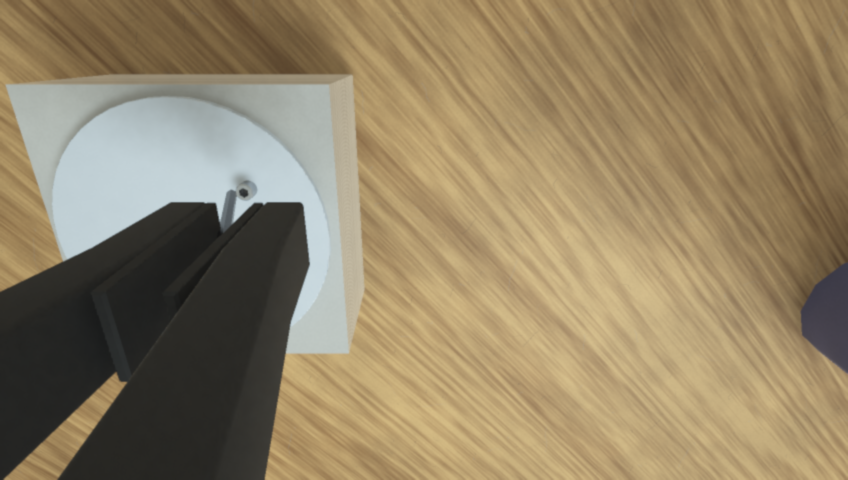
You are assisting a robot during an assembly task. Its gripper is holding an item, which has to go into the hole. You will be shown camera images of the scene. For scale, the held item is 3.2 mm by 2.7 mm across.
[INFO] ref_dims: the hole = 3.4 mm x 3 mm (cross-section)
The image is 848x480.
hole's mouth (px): (243, 192)
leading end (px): (231, 194)
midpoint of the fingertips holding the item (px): (241, 235)
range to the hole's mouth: 16.6 cm
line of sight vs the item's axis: 15°
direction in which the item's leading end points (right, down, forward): [-0.32, -0.34, 0.88]

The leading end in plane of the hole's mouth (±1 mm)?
no
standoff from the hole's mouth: 9.6 mm
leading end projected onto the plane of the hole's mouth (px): (242, 185)

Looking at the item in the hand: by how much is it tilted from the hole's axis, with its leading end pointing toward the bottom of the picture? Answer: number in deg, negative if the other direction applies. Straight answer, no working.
1

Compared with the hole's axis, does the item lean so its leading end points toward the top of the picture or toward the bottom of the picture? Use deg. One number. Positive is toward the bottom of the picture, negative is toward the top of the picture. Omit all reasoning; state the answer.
1

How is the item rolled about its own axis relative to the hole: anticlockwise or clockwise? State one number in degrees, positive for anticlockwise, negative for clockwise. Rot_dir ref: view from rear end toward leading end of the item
0

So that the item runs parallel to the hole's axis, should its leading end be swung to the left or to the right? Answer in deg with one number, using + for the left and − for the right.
-19

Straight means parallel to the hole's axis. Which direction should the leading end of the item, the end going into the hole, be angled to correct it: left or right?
right

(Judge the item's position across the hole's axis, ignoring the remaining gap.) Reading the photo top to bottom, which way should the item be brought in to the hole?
Toward the bottom

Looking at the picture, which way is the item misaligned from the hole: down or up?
Up
